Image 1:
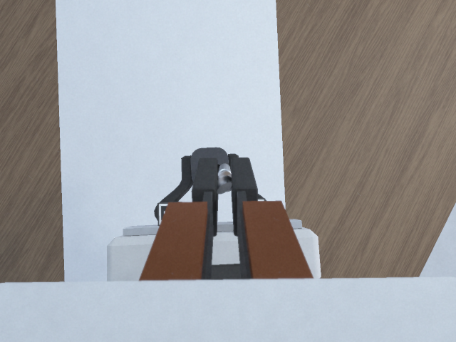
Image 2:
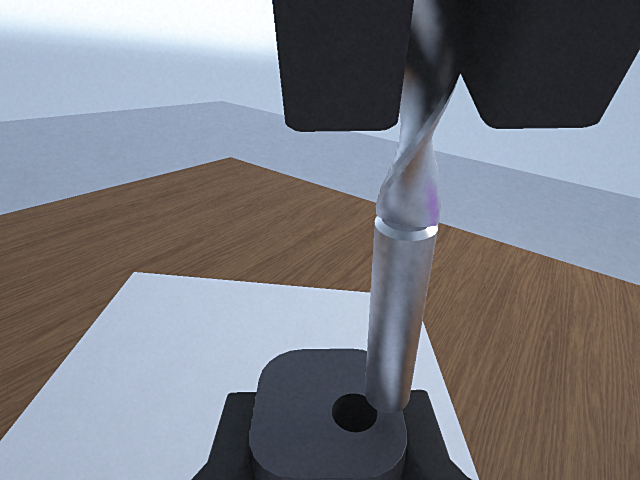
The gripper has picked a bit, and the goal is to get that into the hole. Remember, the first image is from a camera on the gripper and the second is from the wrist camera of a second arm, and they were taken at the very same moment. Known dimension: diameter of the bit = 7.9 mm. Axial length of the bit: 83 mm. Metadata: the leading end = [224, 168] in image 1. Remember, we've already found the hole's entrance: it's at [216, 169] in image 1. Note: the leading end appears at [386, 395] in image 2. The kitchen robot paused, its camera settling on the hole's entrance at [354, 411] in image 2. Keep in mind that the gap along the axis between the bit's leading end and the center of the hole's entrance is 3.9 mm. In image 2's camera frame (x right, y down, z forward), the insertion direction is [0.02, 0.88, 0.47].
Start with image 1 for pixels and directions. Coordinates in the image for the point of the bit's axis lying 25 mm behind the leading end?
[224, 173]
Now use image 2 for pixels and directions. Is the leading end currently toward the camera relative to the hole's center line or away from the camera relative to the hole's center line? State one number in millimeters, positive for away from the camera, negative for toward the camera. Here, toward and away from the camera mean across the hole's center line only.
+1.2
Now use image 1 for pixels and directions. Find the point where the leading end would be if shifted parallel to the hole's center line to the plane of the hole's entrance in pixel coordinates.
[224, 168]
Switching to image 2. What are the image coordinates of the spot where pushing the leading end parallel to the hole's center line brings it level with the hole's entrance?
[385, 409]
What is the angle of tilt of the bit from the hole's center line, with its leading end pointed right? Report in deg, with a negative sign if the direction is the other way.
-1
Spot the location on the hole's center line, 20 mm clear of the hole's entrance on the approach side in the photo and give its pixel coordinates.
[357, 327]
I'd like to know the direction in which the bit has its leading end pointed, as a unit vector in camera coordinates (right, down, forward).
[0.03, 0.82, 0.57]
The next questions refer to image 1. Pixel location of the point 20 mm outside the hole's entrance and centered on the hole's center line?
[216, 169]
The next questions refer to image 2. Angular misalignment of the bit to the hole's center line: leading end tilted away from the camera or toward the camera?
away
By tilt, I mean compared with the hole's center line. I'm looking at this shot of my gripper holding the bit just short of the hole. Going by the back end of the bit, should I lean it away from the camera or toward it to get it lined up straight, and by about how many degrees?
Away from the camera, 6°
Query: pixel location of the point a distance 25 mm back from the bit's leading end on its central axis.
[398, 290]
